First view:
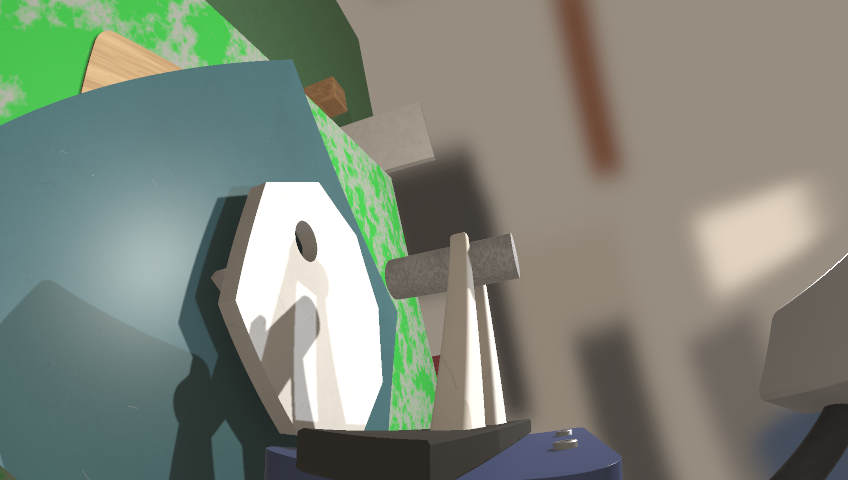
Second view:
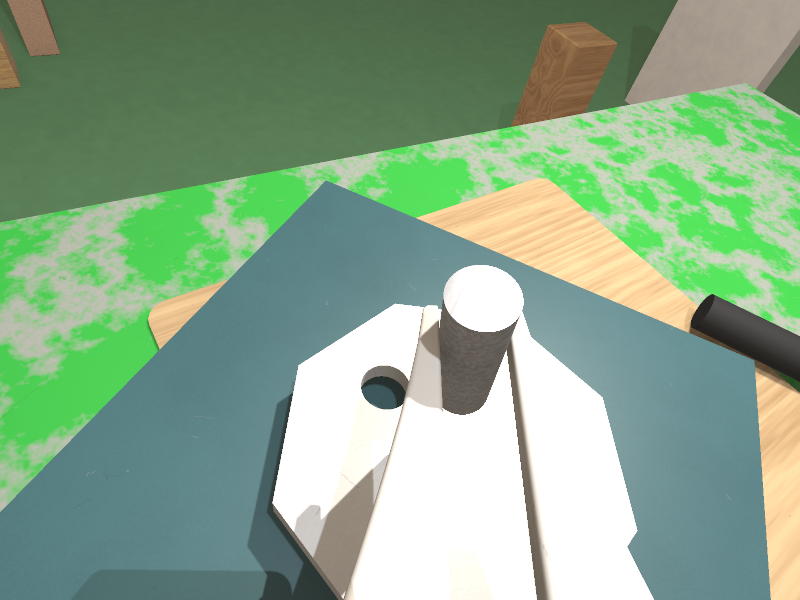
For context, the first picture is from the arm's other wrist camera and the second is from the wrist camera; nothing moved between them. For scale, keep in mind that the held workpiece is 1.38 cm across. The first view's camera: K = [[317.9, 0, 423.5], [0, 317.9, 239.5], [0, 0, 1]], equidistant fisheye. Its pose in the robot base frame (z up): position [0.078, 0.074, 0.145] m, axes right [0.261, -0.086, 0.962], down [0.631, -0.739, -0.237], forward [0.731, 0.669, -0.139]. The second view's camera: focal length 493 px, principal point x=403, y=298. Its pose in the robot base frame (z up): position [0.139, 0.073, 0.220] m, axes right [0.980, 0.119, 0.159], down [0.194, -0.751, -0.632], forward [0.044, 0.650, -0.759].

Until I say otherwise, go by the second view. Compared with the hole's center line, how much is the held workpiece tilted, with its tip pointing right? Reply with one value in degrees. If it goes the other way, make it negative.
+6
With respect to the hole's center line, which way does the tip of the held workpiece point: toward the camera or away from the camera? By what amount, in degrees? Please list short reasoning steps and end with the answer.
Tip at x=460, y=387
30 mm back along its center line: x=475, y=327
If it were straight, that would be at x=497, y=312
The difference has a component of 19.9 px toward the camera
At about 3.88 px/mm, that's 19.9 / 3.88 = 5.1 mm
Its back end leans asin(5.1 / 30) = 10° that way, so its tip points away from the camera
Answer: Away, 10 degrees
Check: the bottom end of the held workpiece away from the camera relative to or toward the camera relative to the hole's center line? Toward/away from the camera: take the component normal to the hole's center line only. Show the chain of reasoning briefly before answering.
The second view: tip at x=460, y=387, hole at x=385, y=386
The first view: tip at x=394, y=279, hole at x=306, y=241
Let g be the gap along the axis, d the offset away from the second view's camera, and s the offset to the right in the second view
s ≈ 18.7 mm
In the second view it looks 4.4 mm out along the axis: 0.5 g + 0.86 d - 0.11 s = 4.4
In the first view it looks 24.7 mm out along the axis: 0.88 g + 0.41 d + 0.24 s = 24.7
Solving: g = 26.7 mm, d = -8.0 mm
Answer: Toward
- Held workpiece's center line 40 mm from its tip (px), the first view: x=513, y=256
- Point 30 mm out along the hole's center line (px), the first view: x=386, y=219
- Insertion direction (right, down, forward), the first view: [-0.96, 0.24, 0.14]
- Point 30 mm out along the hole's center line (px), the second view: x=401, y=327
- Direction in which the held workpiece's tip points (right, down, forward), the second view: [0.00, 0.54, 0.84]
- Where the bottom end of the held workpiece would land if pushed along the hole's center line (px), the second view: x=437, y=434
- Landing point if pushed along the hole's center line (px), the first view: x=325, y=294
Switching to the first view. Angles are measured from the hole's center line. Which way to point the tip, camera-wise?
Toward the camera.
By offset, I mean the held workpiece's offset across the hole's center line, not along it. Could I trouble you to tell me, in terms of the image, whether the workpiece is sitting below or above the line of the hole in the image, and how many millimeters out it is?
Below, 20.0 mm
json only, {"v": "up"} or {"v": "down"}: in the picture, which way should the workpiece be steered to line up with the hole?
{"v": "up"}
